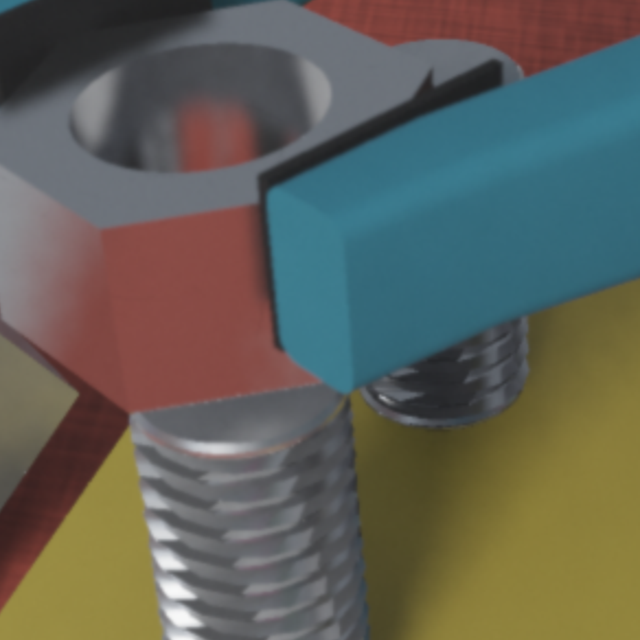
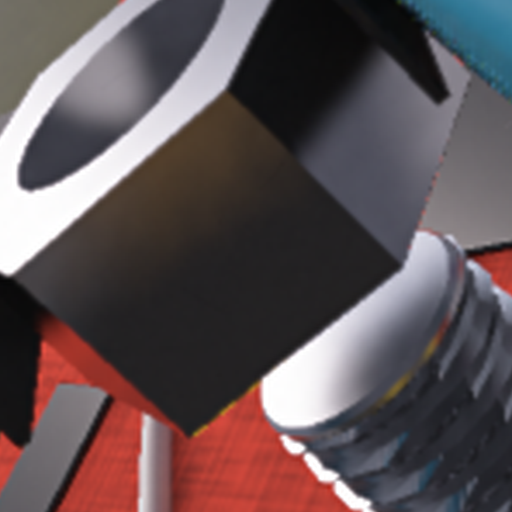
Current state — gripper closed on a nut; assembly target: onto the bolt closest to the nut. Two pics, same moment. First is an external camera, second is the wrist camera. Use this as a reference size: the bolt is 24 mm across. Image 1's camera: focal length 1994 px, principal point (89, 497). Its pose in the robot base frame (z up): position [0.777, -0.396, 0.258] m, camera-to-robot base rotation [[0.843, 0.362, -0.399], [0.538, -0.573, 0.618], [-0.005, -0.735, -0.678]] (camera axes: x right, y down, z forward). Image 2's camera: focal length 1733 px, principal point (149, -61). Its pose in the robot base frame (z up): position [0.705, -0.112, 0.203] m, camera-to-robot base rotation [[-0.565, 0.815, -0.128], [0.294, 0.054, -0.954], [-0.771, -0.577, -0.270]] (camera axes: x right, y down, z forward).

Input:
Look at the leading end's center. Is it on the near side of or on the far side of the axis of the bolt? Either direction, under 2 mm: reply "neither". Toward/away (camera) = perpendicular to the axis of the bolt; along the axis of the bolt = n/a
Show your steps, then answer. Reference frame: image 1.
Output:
Image 1: leading end at (220, 286), bolt at (236, 379)
Image 2: leading end at (279, 237), bolt at (353, 325)
Let g be the gap along the axis, d the offset away from image 1's camera, and s the offset to the right in image 1
s ≈ -0.5 mm
In image 1 it looks 9.5 mm out along the axis: 0.81 g + 0.59 d = 9.5
In image 2 it looks 9.8 mm out along the axis: 0.89 g - 0.35 d - 0.28 s = 9.8
Solving: g = 11.2 mm, d = 0.8 mm
Answer: neither
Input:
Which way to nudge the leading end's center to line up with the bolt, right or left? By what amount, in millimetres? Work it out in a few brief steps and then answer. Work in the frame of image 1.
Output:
Leading end at (220, 286), bolt at (236, 379)
Gap along the axis ≈ 11.1 mm
Pushed straight on, it lands at (230, 375)
Its miss has a component of 5.2 px left
Scale that way ≈ 9.67 px/mm
Offset = 5.2 / 9.67 = 0.5 mm
Answer: right, 0.5 mm
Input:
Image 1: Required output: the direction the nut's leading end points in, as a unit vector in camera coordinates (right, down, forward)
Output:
[0.14, 0.77, 0.62]
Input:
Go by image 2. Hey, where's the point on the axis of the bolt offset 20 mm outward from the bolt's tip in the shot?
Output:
(202, 177)
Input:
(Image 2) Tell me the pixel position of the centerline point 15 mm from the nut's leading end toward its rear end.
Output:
(162, 123)
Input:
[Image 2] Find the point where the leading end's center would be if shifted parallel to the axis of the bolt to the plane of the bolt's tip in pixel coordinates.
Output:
(362, 318)
